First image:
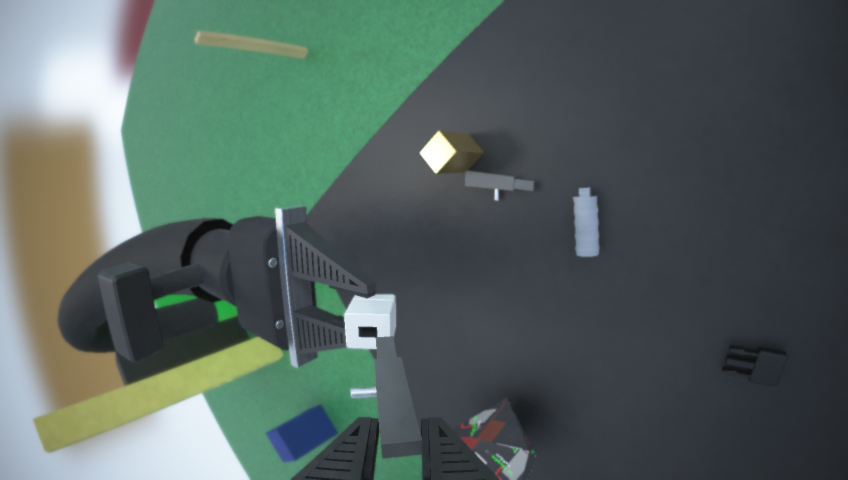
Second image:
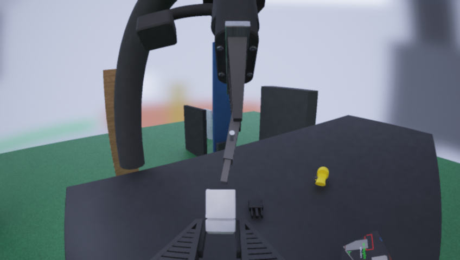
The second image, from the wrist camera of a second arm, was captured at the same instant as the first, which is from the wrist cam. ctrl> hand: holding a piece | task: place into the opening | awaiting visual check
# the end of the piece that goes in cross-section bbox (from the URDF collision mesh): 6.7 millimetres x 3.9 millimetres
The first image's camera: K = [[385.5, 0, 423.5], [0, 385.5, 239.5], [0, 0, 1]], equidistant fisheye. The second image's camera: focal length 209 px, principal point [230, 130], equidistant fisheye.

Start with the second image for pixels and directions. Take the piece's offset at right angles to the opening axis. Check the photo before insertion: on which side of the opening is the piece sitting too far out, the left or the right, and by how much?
The right, 1.4 mm

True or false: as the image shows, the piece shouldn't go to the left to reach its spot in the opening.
False

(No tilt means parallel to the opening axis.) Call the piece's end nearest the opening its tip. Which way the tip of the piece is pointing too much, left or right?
It points too much to the left.

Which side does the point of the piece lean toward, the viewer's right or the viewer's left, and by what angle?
The viewer's left, 10°

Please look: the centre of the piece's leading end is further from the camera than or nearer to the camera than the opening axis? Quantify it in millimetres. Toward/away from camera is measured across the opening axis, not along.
Further, 7.1 mm

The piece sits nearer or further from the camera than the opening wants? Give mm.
Further, 7.1 mm.

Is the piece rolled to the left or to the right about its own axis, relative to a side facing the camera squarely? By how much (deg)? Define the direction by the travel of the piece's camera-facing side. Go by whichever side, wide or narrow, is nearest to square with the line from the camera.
Hard to tell from this view: somewhere between 11 degrees left and 32 degrees right. A closer look or another angle would help.

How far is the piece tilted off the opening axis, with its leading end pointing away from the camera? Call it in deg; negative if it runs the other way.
-11

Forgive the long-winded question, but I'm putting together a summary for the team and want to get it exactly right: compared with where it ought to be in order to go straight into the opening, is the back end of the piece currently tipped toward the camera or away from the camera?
Away
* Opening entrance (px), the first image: [367, 332]
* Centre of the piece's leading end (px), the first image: [384, 340]
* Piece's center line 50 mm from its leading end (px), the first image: [400, 442]
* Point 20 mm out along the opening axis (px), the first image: [359, 356]
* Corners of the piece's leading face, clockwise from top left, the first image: [375, 337], [392, 335], [393, 343], [376, 345]
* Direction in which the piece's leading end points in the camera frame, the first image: [-0.17, -0.37, 0.91]
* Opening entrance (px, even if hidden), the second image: [221, 190]
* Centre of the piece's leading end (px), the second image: [223, 182]
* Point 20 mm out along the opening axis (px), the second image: [221, 156]
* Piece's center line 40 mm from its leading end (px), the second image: [234, 126]
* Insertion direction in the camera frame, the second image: [0.00, 0.95, -0.32]
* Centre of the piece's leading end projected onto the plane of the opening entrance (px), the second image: [223, 190]
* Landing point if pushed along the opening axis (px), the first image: [385, 335]
